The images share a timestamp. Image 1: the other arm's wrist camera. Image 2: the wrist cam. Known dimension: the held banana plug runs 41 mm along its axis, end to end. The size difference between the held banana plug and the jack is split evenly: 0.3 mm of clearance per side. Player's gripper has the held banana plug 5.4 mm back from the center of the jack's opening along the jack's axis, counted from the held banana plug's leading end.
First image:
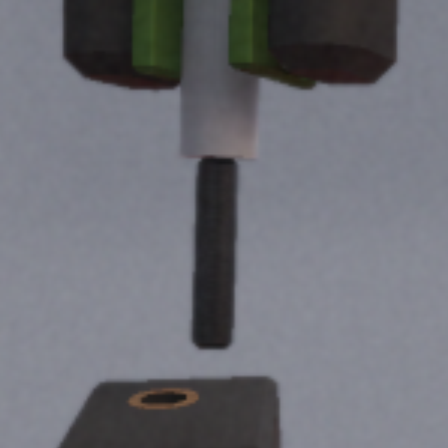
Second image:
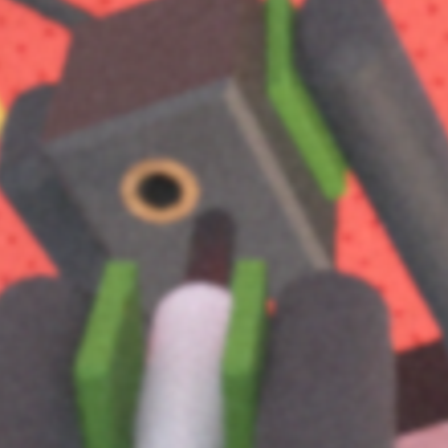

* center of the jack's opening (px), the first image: (163, 399)
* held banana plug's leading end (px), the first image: (211, 348)
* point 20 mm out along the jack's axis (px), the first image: (149, 195)
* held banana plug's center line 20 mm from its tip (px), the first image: (218, 136)
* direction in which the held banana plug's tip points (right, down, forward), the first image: [-0.04, 1.00, 0.08]
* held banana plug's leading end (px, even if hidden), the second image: (215, 225)
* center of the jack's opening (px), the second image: (159, 191)
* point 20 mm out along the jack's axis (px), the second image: (136, 332)
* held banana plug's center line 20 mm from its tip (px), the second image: (199, 339)
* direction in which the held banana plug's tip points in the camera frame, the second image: [0.01, -0.35, 0.94]
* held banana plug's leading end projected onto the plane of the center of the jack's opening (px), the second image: (219, 189)
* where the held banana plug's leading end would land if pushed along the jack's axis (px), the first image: (215, 402)
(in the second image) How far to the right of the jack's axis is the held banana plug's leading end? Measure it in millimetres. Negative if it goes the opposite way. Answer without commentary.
5.4
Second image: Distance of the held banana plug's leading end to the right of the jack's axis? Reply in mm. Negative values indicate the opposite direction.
5.4
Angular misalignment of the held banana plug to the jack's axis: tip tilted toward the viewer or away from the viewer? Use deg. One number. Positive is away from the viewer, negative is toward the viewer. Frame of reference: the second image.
10
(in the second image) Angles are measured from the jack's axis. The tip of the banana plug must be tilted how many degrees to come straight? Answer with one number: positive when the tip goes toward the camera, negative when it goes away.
+10°
